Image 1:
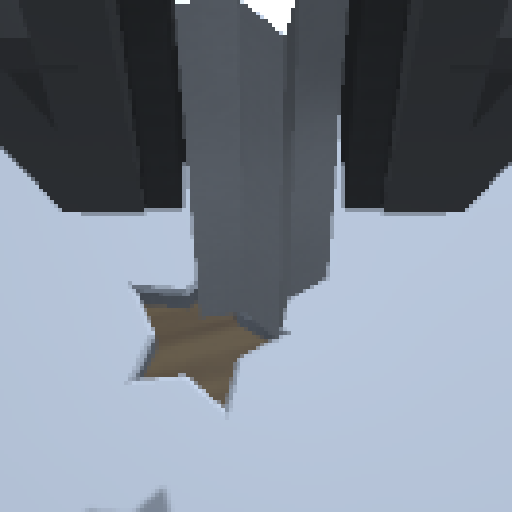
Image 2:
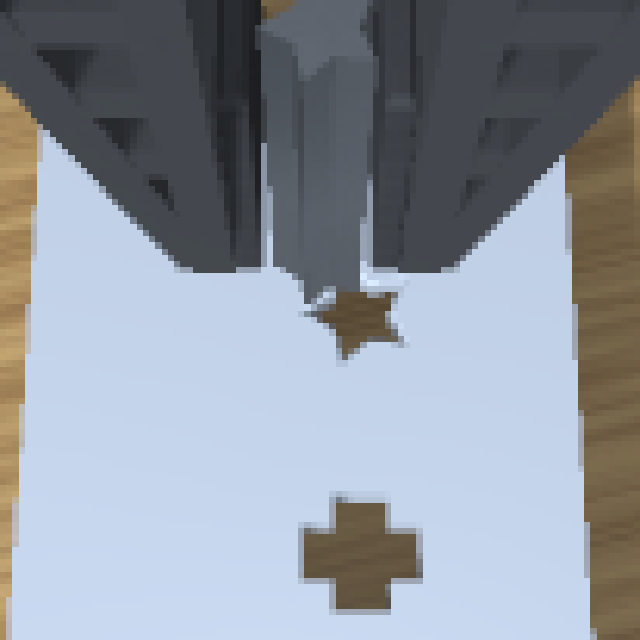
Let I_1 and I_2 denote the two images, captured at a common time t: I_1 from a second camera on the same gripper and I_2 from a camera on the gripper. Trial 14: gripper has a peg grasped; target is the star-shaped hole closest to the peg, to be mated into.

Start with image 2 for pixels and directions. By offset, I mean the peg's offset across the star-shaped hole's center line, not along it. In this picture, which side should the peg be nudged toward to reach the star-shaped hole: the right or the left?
It should be nudged toward the right.
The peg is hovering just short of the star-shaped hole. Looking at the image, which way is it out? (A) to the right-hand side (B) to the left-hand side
B
